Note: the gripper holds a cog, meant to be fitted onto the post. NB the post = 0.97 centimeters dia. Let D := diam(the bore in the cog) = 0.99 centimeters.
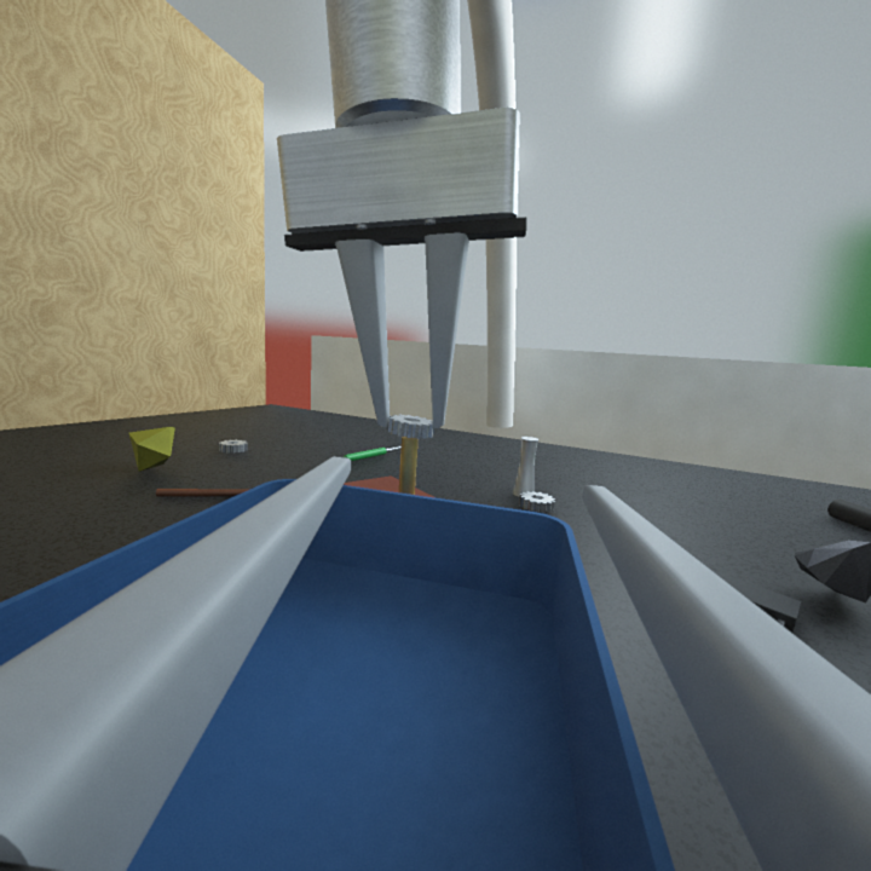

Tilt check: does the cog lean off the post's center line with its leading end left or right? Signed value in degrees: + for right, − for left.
-4
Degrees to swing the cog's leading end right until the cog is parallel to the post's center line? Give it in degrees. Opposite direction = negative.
4
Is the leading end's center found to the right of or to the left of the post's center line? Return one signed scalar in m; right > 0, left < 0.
0.0000
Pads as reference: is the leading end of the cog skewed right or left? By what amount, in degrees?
9° left
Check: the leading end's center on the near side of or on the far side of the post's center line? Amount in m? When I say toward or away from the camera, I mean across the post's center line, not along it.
Unclear from this view: probably between 0.0090 m to the near side and 0.0060 m to the far side. I'd look again from closer, or from another side.
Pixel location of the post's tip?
[410, 437]
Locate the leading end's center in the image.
[410, 432]
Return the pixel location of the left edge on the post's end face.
[401, 437]
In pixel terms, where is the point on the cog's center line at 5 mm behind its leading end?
[411, 424]
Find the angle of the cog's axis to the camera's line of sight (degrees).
77
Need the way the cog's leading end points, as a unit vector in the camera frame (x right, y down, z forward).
[-0.15, 0.96, 0.22]
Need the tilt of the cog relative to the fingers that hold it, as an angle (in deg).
10
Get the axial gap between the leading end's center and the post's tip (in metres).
0.0030
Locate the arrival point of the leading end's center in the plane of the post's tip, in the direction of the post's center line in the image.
[410, 437]
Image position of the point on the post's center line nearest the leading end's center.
[410, 432]
